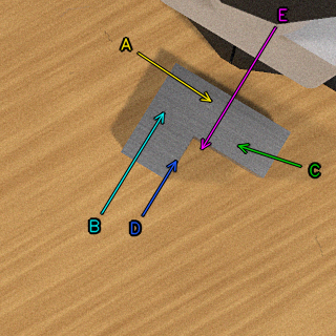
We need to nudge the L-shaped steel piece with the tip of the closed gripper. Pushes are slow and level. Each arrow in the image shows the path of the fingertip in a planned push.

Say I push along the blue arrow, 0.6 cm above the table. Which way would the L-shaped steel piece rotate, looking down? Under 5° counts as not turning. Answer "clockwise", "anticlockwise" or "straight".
straight
